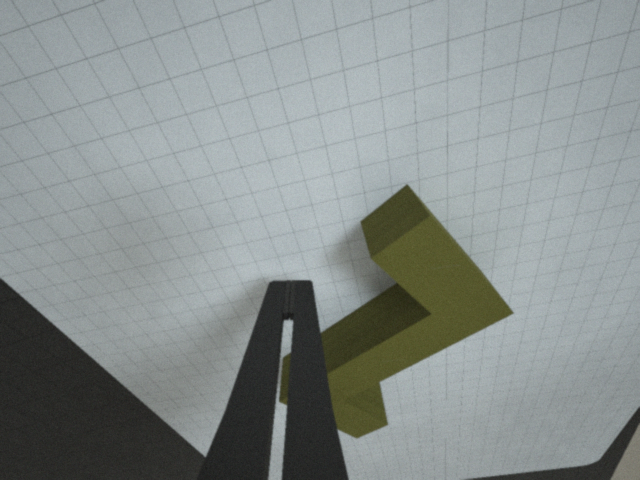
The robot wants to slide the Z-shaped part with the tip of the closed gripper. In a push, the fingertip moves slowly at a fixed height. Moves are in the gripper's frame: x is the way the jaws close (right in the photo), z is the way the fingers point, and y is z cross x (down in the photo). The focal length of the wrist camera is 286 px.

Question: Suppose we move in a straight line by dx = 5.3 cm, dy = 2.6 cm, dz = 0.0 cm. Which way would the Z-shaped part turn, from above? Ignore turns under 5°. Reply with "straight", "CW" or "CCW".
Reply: CW

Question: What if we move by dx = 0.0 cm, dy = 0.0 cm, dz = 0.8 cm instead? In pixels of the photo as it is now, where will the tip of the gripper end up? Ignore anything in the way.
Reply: [292, 270]

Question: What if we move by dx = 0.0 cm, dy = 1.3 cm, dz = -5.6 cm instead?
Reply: [281, 468]
